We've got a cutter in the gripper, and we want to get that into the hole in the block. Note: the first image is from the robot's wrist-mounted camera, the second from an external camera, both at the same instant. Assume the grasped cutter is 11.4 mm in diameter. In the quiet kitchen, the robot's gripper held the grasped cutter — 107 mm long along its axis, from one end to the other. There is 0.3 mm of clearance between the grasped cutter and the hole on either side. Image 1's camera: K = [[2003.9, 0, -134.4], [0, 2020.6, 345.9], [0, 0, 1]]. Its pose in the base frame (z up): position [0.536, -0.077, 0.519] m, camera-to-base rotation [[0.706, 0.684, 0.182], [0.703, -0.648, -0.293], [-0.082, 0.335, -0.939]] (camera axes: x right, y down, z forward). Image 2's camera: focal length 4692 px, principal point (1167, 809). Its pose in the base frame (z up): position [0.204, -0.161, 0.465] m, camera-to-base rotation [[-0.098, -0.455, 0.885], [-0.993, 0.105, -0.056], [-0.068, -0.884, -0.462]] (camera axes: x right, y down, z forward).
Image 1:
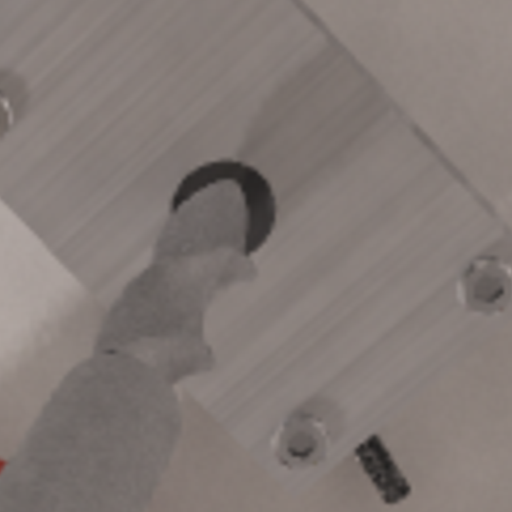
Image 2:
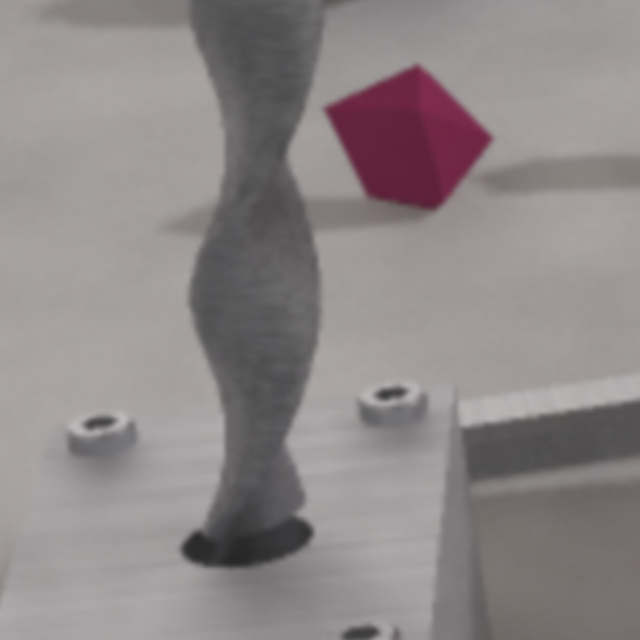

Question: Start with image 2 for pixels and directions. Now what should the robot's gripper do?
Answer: Swing the cutter's rear end 8.2° to the left and 10.8° further from the camera, pivoting on its leading end. Shift the cutter 0.0010 m to the left and 0.0007 m nearer to the camera. Then push it straight in.
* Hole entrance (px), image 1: (223, 211)
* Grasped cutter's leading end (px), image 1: (224, 227)
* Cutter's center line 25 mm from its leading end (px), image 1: (186, 293)
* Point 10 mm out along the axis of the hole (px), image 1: (230, 236)
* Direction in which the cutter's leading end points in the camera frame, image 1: [0.31, -0.32, 0.89]
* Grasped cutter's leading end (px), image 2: (254, 514)
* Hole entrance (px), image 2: (247, 540)
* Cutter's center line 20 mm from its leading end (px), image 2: (254, 321)
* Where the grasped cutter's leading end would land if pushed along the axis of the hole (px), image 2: (257, 535)
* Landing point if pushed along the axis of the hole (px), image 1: (222, 222)

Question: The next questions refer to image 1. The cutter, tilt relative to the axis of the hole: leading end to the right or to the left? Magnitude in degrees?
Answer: 12.8° right
